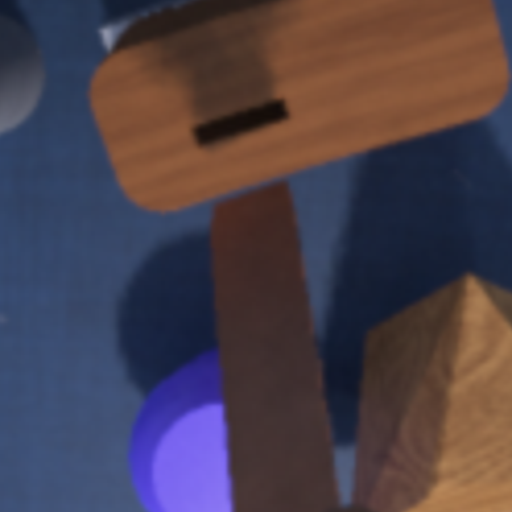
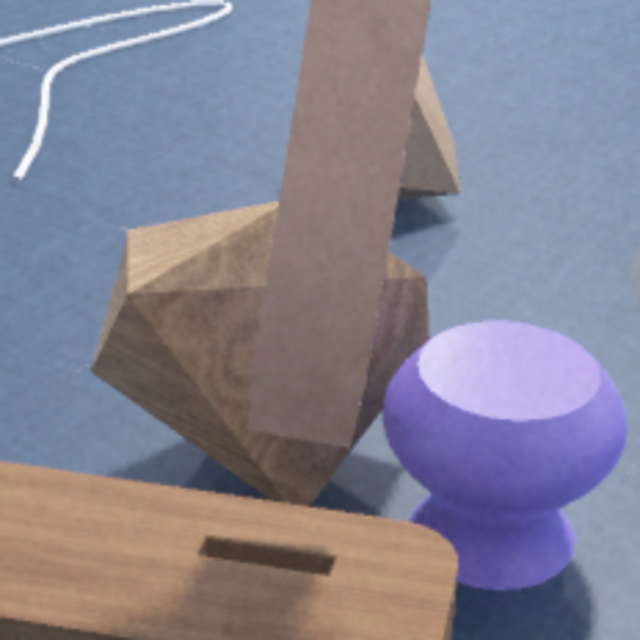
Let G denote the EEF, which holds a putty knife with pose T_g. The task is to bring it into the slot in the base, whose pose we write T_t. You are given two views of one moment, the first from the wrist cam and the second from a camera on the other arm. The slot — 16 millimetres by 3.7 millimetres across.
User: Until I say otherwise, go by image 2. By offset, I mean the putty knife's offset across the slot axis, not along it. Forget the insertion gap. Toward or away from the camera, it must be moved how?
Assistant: Toward the camera
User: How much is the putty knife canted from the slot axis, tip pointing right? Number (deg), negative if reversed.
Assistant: -8.1
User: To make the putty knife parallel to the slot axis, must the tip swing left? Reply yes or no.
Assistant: no
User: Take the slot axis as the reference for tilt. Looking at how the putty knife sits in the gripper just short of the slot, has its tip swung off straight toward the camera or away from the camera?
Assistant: Its tip has swung 18.7° toward the camera.
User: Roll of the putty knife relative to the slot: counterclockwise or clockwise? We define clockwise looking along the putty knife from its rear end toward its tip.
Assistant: counterclockwise
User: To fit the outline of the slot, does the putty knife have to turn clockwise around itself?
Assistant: yes
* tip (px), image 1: (250, 192)
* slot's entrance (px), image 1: (240, 122)
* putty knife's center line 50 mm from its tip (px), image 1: (274, 416)
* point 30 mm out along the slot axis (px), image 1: (242, 165)
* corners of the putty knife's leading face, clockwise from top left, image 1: (212, 204), (286, 178), (287, 181), (214, 207)
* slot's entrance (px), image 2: (266, 554)
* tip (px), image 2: (298, 438)
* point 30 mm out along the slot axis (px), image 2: (268, 325)
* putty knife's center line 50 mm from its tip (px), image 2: (368, 17)
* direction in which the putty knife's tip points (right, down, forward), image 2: [-0.17, 0.98, 0.14]
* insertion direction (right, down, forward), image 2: [-0.04, 0.89, 0.45]
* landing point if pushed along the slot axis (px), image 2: (297, 512)
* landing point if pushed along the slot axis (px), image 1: (248, 176)
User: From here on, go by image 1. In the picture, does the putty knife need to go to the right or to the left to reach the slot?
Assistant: It needs to go to the left.
